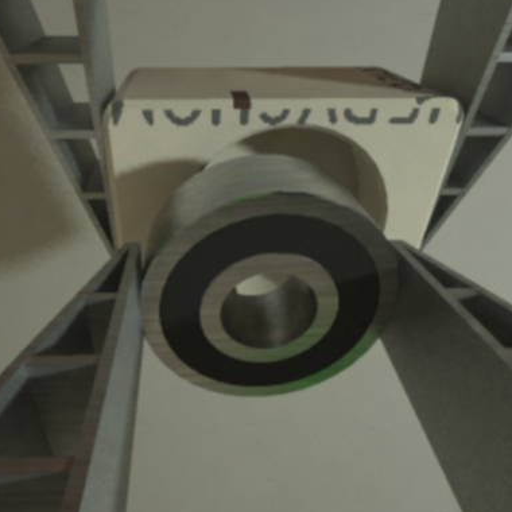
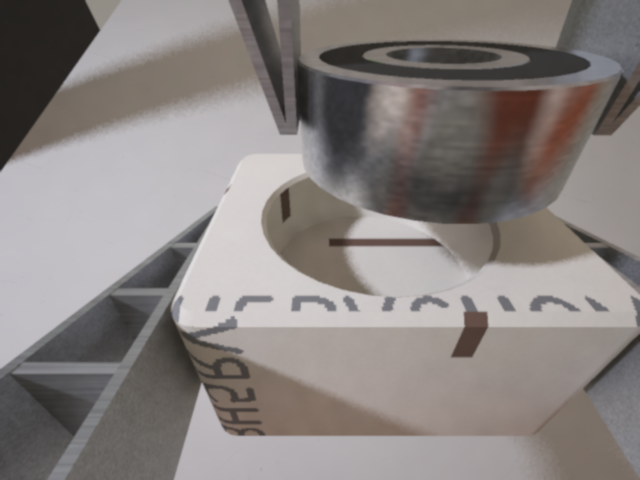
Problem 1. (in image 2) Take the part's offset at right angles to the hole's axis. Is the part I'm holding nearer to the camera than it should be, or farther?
It's farther than it should be.

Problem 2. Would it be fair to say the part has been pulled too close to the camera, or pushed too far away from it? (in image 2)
pushed

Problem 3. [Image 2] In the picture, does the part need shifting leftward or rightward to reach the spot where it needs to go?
It needs shifting leftward.

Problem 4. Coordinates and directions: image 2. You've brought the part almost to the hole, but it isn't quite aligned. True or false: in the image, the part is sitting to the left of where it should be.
False
